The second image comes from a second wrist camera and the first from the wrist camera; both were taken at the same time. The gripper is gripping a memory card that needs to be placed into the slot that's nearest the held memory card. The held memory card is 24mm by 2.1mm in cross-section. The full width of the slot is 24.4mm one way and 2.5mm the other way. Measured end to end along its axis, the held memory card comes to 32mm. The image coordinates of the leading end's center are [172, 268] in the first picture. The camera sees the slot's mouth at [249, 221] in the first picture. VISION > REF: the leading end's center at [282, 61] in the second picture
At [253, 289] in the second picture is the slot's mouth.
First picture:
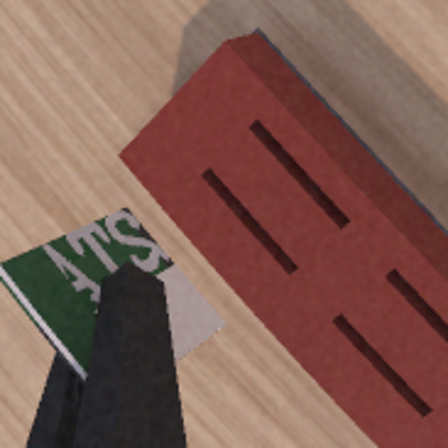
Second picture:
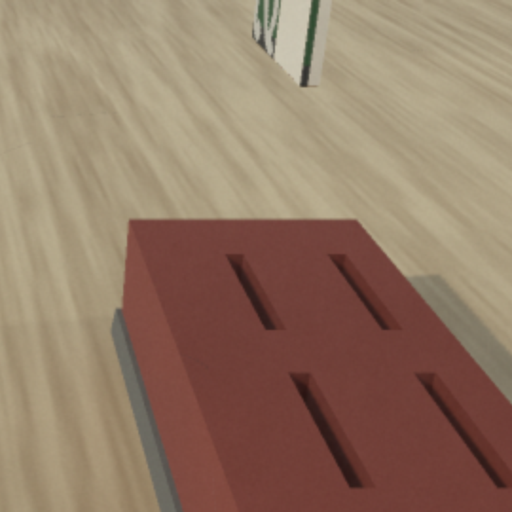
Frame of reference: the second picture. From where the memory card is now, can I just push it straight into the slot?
Yes. It's lined up and straight, so push it straight in.
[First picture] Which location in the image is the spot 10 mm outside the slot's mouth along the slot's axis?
[224, 236]
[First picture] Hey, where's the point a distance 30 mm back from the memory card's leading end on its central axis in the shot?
[60, 333]
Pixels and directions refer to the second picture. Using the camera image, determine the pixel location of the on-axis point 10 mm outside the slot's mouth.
[263, 212]
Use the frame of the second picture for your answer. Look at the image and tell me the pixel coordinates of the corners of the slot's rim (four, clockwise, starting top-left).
[225, 254], [243, 254], [286, 329], [265, 329]
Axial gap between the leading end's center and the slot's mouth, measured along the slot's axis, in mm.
28.0 mm
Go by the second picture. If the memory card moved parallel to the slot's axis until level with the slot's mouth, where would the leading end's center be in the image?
[252, 289]
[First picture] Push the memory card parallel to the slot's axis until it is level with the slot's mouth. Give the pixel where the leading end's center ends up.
[248, 221]
